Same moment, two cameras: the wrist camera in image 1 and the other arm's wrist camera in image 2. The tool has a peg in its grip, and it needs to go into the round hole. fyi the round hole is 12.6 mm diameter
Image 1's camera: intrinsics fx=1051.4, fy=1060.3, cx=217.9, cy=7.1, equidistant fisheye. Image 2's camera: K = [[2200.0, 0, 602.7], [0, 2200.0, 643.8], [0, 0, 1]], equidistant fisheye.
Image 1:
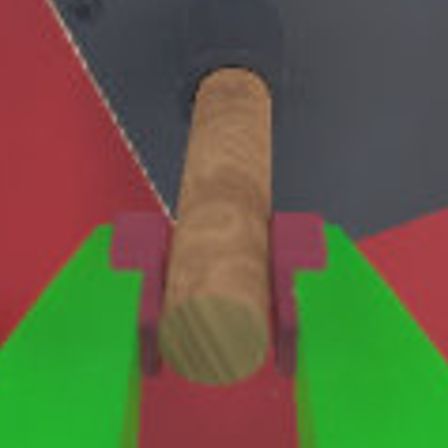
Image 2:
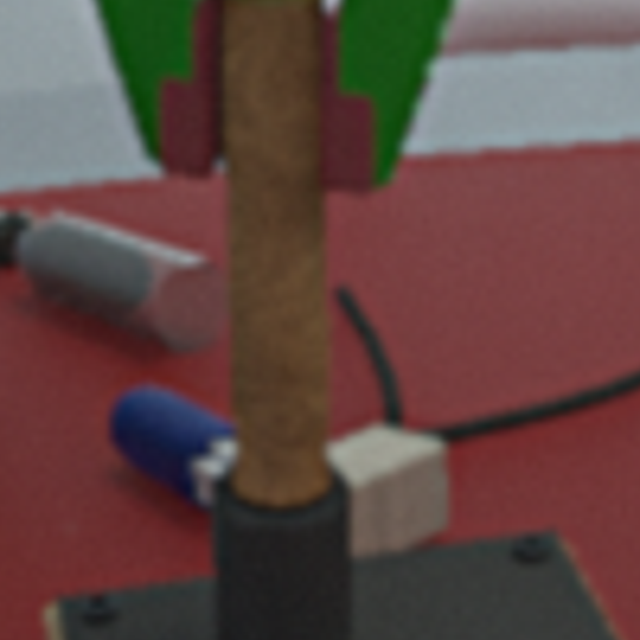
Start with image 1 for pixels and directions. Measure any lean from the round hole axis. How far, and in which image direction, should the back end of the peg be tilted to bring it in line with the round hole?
2° to the right

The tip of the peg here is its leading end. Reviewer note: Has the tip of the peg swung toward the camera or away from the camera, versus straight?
The tip has swung 5° away from the camera.

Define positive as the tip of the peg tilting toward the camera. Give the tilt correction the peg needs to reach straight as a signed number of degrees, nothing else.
5
